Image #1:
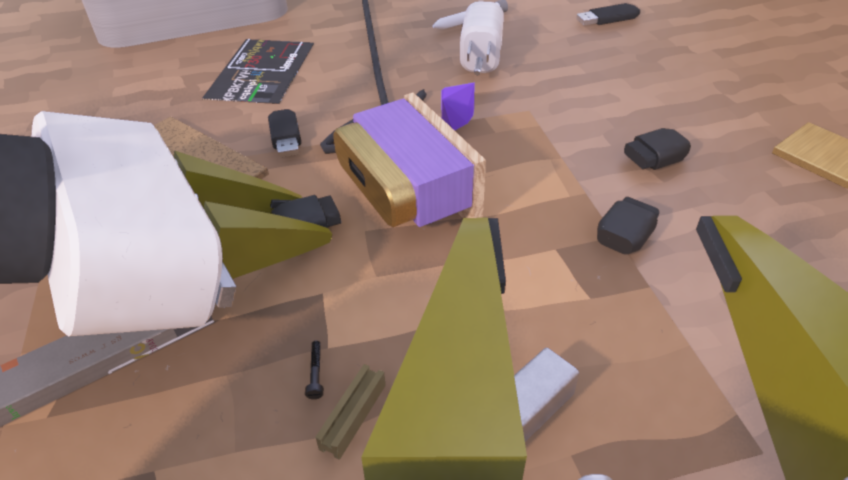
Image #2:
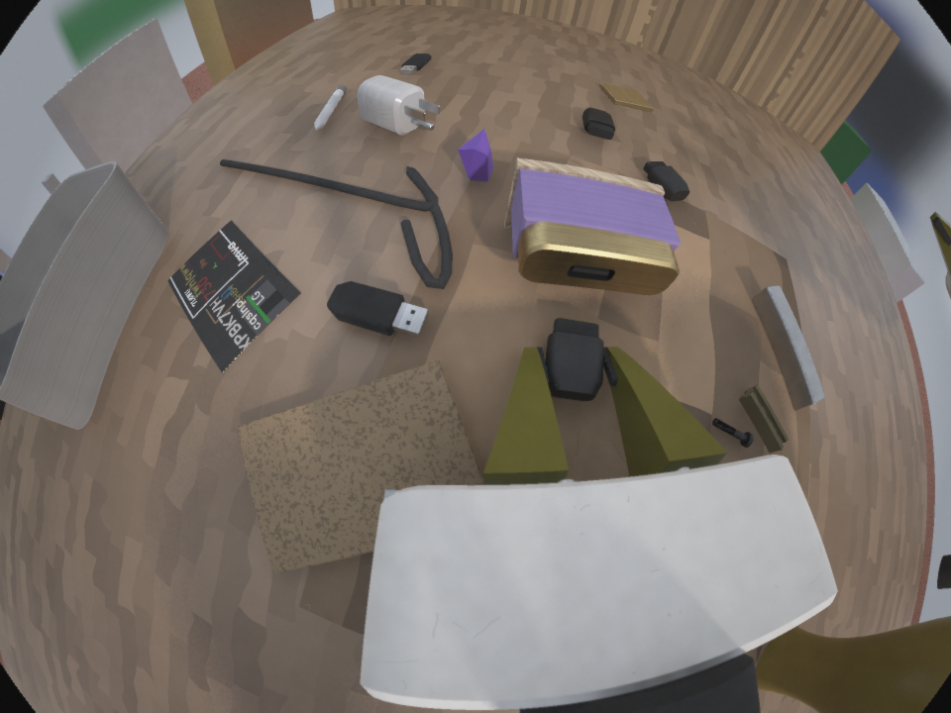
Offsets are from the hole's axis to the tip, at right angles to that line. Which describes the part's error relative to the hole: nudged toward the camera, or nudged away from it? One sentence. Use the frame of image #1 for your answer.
It's nudged away from the camera.

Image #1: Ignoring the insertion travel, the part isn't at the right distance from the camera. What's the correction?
Bring it closer to the camera.

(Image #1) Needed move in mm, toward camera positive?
13.9 mm

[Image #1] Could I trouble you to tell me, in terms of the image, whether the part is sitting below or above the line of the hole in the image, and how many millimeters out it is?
Below, 14.2 mm

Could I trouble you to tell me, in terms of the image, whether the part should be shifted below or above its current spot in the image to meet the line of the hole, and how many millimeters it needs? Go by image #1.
Above, 14.2 mm

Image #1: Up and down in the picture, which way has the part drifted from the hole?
Down

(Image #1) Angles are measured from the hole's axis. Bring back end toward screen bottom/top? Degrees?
Toward screen bottom, 5°

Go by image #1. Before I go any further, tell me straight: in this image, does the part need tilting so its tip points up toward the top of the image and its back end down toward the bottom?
Yes

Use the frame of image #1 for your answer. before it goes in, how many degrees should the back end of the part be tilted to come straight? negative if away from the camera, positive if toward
+6°
